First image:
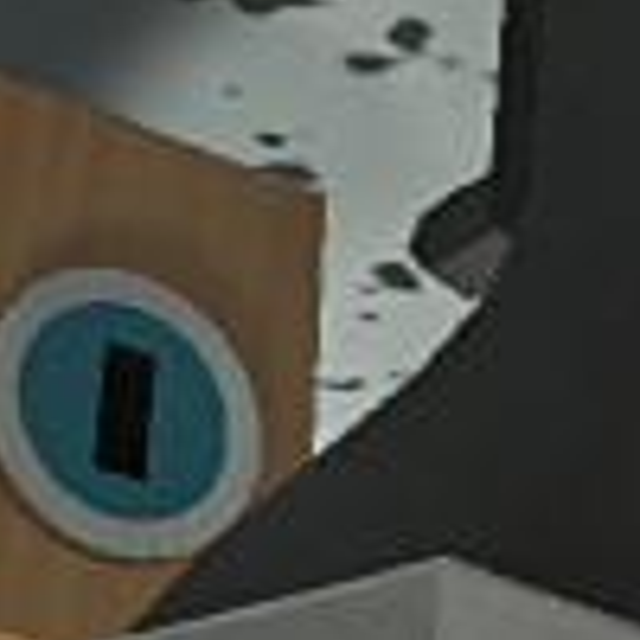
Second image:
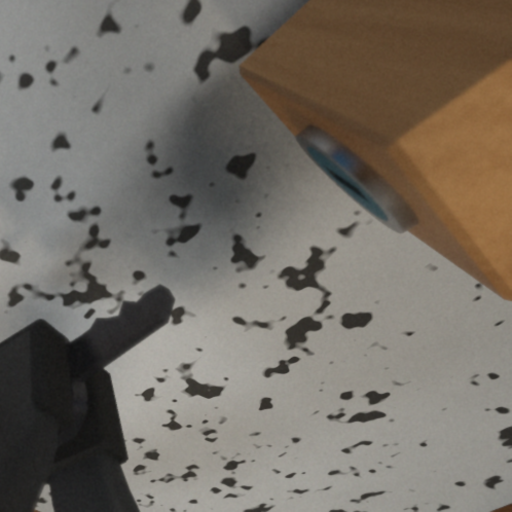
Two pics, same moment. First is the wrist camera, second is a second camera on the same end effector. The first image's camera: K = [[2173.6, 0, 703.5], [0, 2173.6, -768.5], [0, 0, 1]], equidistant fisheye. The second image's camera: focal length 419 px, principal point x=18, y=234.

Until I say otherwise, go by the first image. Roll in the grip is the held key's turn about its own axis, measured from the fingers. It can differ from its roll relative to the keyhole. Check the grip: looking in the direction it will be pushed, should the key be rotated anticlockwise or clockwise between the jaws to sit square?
It should be rotated anticlockwise between the jaws.
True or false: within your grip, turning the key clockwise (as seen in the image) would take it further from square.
True
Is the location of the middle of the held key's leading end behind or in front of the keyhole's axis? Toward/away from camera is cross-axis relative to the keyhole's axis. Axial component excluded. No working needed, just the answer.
Behind
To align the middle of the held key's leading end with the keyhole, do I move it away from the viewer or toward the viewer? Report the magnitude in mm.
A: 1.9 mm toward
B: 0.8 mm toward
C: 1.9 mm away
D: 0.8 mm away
A
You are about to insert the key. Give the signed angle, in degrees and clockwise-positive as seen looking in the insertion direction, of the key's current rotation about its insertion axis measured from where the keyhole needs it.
+18°
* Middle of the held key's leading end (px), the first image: x=434, y=248
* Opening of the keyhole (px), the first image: x=124, y=410
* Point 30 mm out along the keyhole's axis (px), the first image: x=420, y=240
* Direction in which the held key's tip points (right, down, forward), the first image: [-0.64, 0.63, 0.45]
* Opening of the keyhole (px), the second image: x=345, y=182
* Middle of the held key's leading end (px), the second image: x=167, y=291
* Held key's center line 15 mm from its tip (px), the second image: x=102, y=340
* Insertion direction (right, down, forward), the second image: [0.64, -0.63, -0.43]
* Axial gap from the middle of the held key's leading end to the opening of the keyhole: 28.4 mm
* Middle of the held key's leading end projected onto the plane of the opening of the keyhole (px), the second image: x=334, y=171
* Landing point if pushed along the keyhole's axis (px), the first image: x=155, y=407
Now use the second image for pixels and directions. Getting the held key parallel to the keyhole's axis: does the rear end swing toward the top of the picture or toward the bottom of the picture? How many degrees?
1° up
